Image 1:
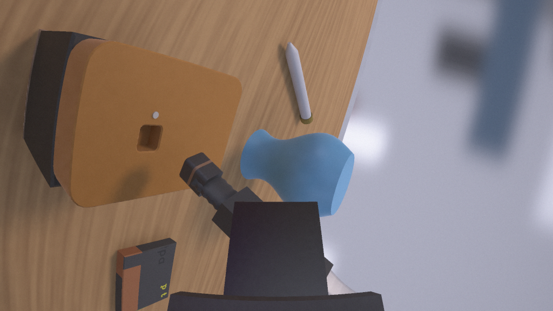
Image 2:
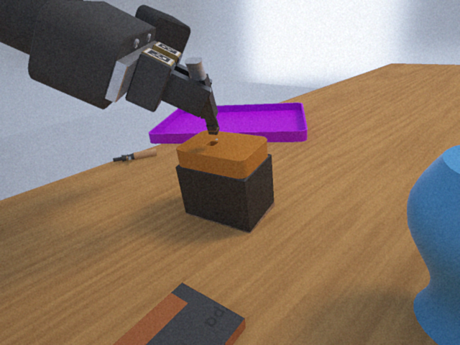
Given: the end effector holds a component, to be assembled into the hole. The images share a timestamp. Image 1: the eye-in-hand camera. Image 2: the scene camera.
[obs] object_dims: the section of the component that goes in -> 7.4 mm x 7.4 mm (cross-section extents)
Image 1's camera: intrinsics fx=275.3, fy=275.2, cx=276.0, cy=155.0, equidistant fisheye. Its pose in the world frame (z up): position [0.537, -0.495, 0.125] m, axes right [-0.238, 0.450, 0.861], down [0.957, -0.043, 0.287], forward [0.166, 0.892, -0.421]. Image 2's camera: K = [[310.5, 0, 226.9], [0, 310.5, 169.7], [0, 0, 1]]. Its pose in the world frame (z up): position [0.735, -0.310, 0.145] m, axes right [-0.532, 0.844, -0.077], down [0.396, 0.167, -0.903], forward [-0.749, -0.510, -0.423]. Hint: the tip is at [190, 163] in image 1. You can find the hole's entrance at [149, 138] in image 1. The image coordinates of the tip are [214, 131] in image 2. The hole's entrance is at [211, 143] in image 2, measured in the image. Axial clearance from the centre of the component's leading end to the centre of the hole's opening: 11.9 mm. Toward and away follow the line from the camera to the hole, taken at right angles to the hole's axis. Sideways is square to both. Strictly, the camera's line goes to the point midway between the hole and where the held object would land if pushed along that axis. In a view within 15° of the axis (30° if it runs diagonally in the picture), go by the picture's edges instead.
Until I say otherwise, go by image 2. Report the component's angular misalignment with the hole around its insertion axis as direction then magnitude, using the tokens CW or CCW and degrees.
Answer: CCW 14
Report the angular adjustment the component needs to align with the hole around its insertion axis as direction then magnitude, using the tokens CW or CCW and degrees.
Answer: CW 14
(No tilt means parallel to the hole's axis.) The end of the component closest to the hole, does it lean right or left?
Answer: It leans right.
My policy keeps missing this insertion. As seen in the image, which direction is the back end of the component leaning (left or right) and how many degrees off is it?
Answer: Left, 6 degrees
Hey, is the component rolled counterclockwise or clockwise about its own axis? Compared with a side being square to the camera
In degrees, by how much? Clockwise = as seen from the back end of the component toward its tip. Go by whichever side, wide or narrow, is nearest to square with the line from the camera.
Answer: Hard to tell from this view: probably between 57° clockwise and 10° clockwise. A closer look or another angle would help.
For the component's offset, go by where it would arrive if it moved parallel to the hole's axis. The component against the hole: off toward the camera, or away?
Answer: toward the camera
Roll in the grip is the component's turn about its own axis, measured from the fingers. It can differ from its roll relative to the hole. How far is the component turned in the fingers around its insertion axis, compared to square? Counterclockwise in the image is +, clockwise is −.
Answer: -20°
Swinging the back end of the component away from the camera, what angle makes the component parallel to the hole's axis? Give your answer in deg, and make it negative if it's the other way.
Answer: 21
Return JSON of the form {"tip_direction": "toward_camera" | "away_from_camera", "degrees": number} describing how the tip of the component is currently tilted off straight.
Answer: {"tip_direction": "away_from_camera", "degrees": 21}
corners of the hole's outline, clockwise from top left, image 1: [141, 125], [162, 126], [157, 151], [136, 152]
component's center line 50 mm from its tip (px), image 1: [326, 290]
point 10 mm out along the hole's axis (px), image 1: [171, 151]
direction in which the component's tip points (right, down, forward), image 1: [-0.73, -0.65, 0.20]
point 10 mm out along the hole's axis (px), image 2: [209, 131]
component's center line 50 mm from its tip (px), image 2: [197, 73]
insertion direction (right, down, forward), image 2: [0.12, 0.87, 0.48]
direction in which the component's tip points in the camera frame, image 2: [0.18, 0.63, 0.76]
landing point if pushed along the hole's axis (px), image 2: [216, 146]
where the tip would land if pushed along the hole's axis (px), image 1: [164, 149]
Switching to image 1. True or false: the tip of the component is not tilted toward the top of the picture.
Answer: False
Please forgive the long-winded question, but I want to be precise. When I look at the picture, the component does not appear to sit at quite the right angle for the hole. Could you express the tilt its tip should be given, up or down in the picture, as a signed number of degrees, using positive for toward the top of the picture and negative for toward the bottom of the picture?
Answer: -16°
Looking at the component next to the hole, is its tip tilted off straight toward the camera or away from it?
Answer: Its tip is tilted off toward the camera.
